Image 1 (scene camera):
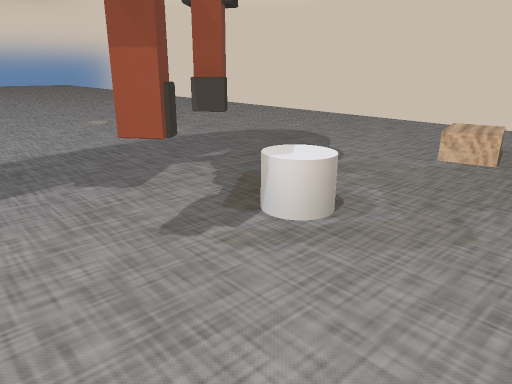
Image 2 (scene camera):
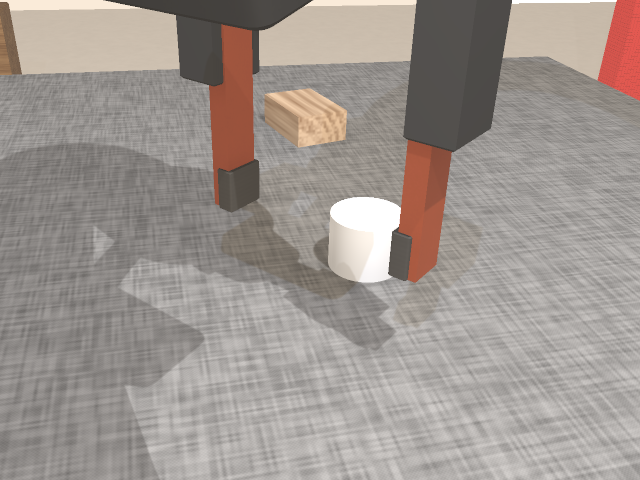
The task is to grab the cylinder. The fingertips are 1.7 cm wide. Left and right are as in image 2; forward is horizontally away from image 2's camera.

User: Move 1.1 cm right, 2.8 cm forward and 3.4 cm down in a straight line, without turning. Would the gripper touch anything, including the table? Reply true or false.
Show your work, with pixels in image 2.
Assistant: Path of the gripper's tip: (317, 233) to (338, 265)
Height above the table: 4.4 cm to 1.0 cm
Nothing is in the way.
Answer: false
